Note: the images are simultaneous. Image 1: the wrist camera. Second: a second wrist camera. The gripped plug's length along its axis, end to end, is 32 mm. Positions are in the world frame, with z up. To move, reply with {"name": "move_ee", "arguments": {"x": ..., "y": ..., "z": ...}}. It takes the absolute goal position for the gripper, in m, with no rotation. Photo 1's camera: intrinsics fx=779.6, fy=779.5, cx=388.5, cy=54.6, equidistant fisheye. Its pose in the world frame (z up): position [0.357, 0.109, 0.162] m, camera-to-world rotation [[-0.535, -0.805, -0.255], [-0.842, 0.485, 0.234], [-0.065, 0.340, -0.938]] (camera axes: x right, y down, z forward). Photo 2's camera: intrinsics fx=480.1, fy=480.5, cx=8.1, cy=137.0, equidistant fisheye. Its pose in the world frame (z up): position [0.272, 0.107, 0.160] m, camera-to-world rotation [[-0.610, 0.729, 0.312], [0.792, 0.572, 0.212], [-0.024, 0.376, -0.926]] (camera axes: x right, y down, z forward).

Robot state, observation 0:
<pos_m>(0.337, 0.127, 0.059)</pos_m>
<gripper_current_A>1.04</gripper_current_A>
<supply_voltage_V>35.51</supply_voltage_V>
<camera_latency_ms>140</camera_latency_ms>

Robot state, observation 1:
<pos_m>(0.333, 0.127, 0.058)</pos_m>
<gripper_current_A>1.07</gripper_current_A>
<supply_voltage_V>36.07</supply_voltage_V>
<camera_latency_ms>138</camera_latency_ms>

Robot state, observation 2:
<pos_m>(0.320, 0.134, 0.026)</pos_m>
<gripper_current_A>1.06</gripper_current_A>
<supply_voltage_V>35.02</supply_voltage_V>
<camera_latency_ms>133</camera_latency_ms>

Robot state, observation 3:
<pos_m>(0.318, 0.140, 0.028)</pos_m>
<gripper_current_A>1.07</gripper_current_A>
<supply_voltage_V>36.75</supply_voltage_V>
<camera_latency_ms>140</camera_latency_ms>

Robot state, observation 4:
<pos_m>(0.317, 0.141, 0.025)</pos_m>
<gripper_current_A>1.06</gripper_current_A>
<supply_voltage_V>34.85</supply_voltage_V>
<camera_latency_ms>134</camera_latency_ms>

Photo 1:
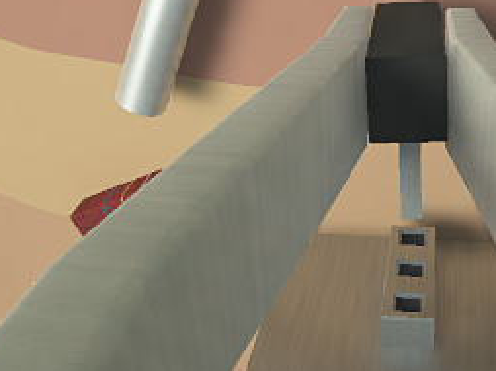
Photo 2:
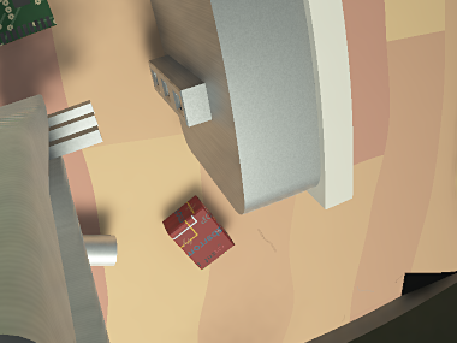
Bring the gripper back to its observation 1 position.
{"name": "move_ee", "arguments": {"x": 0.333, "y": 0.127, "z": 0.058}}

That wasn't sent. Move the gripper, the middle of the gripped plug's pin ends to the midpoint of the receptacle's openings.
{"name": "move_ee", "arguments": {"x": 0.298, "y": 0.154, "z": 0.021}}

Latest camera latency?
134 ms
